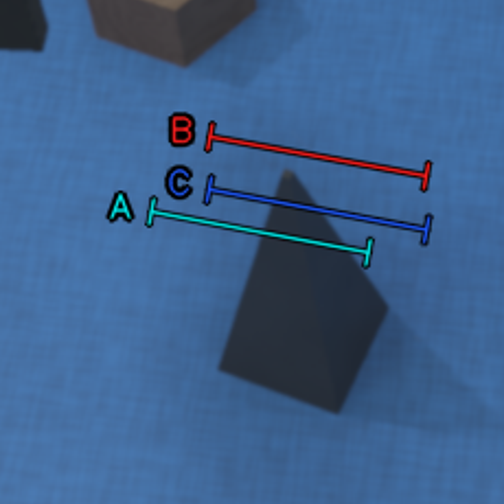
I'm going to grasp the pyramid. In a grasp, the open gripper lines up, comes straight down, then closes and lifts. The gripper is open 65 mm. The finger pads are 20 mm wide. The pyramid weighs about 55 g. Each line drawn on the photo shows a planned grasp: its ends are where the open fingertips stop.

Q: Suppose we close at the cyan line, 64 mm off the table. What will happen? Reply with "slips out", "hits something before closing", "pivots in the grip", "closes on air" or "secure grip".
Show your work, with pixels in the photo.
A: Open fingertips: (151, 211) and (368, 252)
Way in: clear.
The fingers overlap it by 31 mm from their tips.
Width at the pads: 17 mm
Once gripped, the pads press on it about 10° from head-on.
Weight: about 55 g
Center of mass: (300, 299), 0 mm horizontally from the middle of where it's gripped
The pads can hold that.
Answer: secure grip
